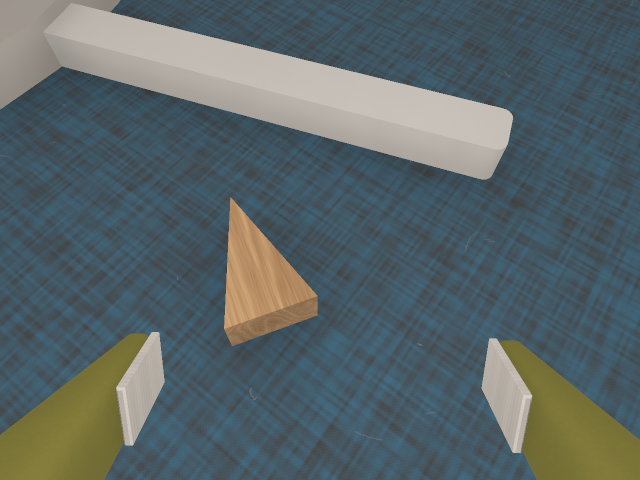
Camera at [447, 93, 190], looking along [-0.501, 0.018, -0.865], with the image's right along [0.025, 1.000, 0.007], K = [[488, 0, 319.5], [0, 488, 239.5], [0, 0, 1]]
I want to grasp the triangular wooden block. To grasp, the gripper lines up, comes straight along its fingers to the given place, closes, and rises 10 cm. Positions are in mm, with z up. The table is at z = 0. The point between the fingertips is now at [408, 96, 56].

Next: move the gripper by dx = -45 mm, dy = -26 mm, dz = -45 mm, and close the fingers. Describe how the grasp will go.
It's held firmly, and lifts cleanly.

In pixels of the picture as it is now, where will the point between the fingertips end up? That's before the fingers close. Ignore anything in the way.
[252, 284]

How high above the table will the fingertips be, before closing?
11 mm
